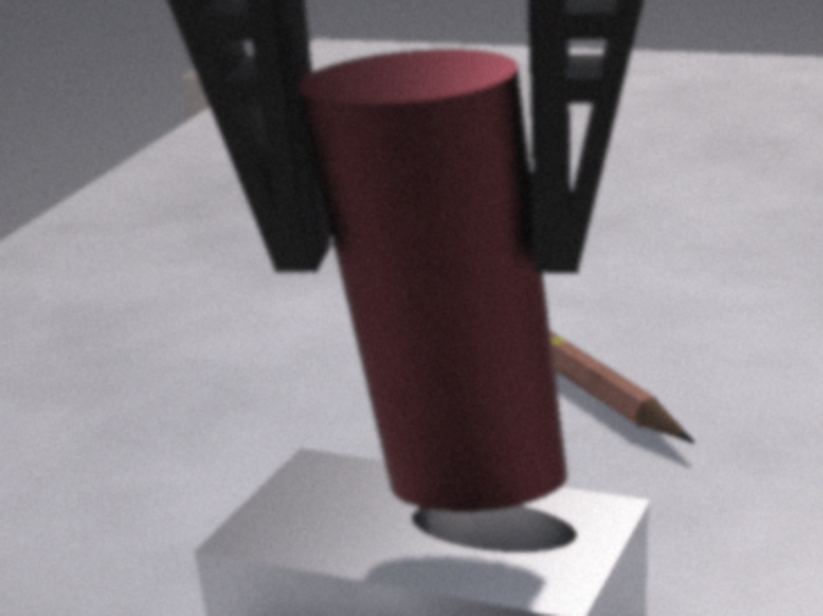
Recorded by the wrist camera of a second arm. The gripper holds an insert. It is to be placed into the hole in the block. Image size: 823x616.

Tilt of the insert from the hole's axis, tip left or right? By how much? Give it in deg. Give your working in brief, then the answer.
Tip at (478, 480)
50 mm back along its center line: (425, 183)
If it were straight, that would be at (461, 153)
The difference has a component of 36.2 px left
At about 7.66 px/mm, that's 36.2 / 7.66 = 4.7 mm
Its top leans asin(4.7 / 50) = 5° that way, so its tip points right
=> right, 5°

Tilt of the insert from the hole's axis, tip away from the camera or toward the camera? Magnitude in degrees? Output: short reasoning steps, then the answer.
If it were straight, the insert would be seen about 61° from end-on
It's seen about 51° from end-on
Its top leans 61 - 51 = 10° toward the camera, so its tip points away from the camera
=> away, 10°

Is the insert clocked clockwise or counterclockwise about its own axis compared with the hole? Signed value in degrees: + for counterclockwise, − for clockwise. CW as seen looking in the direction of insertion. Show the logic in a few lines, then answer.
Across its tip, its midline runs from (392, 485) to (566, 476)
Matched to the hole, that would run from (398, 469) to (562, 492)
So it's rolled about 16° counterclockwise
=> 16

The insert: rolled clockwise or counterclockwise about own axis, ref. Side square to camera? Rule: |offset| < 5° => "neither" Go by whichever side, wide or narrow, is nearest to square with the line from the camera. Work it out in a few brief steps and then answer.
Across its tip, its midline runs from (392, 485) to (566, 476)
Square to the camera, that would run from (391, 496) to (565, 465)
So it's rolled about 11° clockwise
=> clockwise

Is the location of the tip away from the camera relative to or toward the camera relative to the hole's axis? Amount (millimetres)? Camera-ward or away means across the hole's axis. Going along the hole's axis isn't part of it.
toward, 4.0 mm

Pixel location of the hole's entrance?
(493, 525)

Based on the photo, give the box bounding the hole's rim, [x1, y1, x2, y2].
[411, 499, 578, 553]

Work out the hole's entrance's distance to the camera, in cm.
22.6 cm

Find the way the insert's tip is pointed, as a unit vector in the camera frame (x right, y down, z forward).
[0.10, 0.72, 0.69]

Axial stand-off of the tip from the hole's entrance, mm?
10.5 mm

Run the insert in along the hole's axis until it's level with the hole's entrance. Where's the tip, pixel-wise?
(482, 539)

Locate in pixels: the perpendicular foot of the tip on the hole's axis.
(490, 467)
